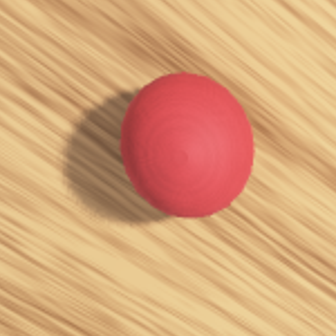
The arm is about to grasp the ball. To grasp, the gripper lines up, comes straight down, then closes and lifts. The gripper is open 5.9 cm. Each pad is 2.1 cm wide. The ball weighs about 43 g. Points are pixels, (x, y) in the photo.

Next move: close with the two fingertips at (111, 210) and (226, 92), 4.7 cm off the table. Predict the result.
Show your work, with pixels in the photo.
Way in: clear.
The fingers overlap it by 0.4 cm from their tips.
They meet a corner or a slope.
That's too steep for friction to hold.
Answer: It slips out of the fingers as they lift.
